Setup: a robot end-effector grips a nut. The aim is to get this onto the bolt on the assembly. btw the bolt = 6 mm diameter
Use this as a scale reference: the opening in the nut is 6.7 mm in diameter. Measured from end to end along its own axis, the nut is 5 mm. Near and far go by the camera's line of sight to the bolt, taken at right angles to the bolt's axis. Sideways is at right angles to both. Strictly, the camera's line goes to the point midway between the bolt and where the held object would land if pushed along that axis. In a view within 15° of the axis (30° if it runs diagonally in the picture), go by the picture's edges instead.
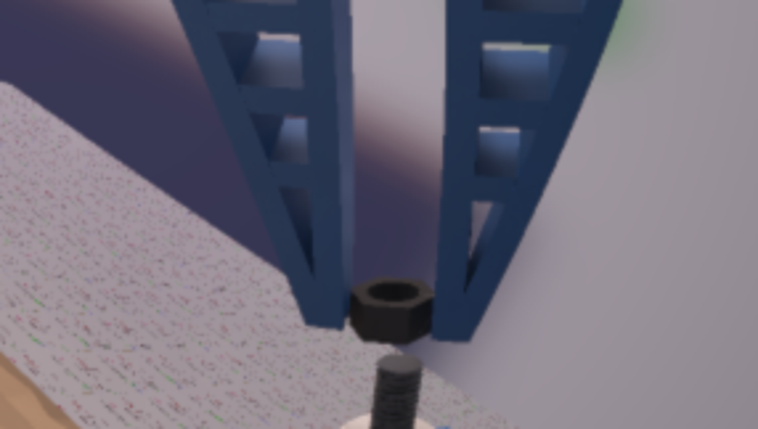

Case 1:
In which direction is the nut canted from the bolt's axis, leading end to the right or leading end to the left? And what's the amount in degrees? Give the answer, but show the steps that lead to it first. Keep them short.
Leading end at (391, 329)
10 mm back along its center line: (395, 254)
If it were straight, that would be at (399, 254)
The difference has a component of 3.4 px to the left
At about 8.18 px/mm, that's 3.4 / 8.18 = 0.4 mm
Its tail end leans asin(0.4 / 10) = 2° that way, so its leading end points to the right
Answer: Right, 2°
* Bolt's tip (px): (400, 362)
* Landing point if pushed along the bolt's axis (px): (387, 358)
